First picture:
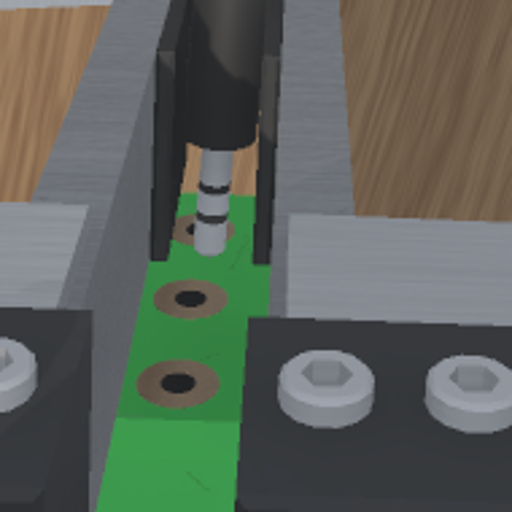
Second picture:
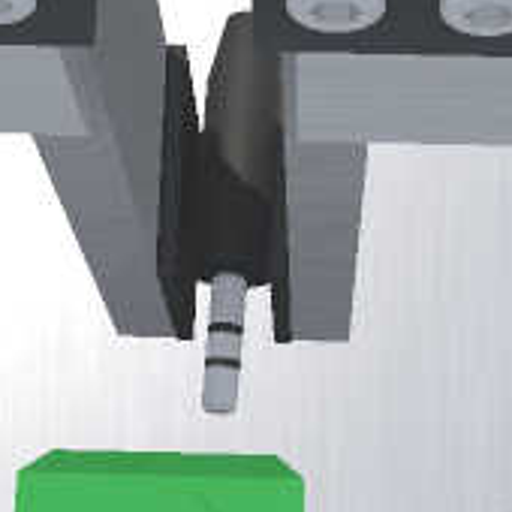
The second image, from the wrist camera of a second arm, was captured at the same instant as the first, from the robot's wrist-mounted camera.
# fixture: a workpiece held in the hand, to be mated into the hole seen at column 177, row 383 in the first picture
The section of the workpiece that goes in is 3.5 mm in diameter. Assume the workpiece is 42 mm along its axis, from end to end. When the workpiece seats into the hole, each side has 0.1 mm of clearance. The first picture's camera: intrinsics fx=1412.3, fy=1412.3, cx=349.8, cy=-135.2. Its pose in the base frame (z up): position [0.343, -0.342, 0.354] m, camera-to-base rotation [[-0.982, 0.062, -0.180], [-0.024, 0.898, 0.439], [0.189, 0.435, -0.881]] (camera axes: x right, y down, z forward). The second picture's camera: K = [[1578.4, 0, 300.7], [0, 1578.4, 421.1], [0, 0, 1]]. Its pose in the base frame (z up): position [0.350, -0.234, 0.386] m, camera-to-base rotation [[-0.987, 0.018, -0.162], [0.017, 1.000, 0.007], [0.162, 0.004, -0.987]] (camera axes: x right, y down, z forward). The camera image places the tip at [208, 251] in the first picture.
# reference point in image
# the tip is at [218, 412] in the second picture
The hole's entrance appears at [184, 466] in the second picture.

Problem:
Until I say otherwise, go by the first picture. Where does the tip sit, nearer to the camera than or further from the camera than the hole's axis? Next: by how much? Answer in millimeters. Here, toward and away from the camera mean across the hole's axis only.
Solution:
Further, 12.9 mm
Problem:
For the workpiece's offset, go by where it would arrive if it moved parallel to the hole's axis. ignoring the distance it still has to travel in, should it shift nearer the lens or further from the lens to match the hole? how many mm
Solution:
nearer the lens, 12.9 mm
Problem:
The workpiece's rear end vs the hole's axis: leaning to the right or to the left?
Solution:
Right
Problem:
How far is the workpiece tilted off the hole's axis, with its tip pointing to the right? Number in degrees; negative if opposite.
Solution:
-3
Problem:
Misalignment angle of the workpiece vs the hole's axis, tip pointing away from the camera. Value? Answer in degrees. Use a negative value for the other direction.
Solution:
0
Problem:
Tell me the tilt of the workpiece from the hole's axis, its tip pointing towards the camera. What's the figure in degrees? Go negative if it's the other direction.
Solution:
0
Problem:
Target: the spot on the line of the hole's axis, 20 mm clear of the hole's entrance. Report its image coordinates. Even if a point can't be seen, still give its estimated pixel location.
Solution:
[184, 206]
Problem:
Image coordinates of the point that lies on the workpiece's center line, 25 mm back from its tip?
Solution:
[227, 40]
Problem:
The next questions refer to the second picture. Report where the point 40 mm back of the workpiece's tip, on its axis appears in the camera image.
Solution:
[250, 37]
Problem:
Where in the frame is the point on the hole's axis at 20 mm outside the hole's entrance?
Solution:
[194, 253]
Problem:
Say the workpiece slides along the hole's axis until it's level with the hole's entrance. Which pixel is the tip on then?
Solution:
[215, 492]
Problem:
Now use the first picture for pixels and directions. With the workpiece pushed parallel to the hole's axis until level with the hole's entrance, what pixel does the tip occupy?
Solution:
[205, 316]
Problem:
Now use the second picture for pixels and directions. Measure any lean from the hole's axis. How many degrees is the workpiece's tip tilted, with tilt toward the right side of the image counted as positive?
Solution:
-3°
